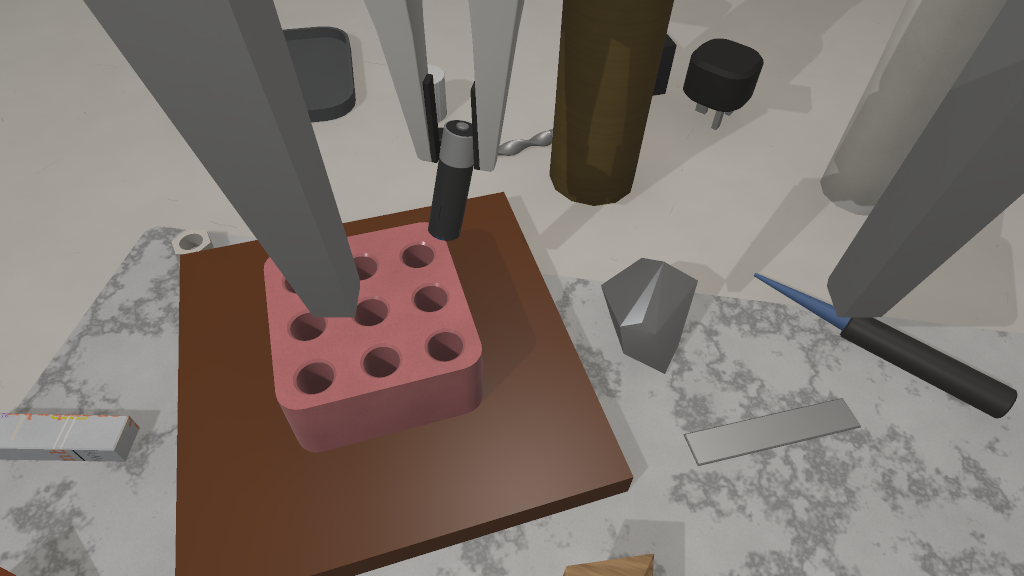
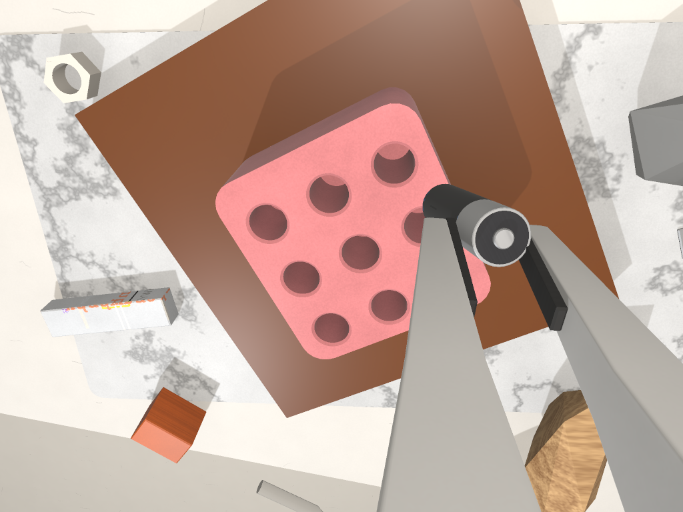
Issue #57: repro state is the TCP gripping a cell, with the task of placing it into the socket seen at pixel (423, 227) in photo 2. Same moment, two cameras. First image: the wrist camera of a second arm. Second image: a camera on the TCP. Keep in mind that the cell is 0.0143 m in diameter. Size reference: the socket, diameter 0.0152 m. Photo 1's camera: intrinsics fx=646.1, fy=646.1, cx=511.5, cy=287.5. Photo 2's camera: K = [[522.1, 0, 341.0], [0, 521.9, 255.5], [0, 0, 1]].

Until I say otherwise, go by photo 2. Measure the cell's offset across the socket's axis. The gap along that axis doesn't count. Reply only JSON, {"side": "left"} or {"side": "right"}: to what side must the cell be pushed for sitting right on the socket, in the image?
{"side": "left"}
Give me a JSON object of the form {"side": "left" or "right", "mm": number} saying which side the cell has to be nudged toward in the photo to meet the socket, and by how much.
{"side": "left", "mm": 8}
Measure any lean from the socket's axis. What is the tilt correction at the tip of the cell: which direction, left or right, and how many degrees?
Right, 11.9°
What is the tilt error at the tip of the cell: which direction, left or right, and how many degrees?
Left, 11.9°
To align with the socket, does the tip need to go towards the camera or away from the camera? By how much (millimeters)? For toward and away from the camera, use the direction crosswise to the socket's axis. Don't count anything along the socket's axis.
away, 16 mm
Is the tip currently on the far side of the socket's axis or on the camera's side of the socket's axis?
camera's side
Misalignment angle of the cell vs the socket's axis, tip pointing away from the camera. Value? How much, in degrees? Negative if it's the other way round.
+9.0
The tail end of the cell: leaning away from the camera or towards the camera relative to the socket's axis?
towards
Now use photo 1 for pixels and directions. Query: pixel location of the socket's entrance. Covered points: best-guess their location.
[430, 297]
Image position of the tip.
[444, 231]
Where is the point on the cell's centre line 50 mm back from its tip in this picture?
[462, 128]
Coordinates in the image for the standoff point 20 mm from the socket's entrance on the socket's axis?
[427, 267]
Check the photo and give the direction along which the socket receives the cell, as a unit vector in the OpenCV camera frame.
[-0.02, 0.64, 0.77]
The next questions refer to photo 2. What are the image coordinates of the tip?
[443, 205]
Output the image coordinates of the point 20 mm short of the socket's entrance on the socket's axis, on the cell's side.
[427, 249]
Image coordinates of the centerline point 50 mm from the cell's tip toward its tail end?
[502, 237]
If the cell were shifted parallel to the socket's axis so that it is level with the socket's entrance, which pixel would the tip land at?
[436, 182]
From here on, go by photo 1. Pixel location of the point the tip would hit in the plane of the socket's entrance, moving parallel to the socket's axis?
[447, 268]
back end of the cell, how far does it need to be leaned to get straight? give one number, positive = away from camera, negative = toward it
-8.6°
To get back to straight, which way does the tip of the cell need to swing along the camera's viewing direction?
Away from the camera
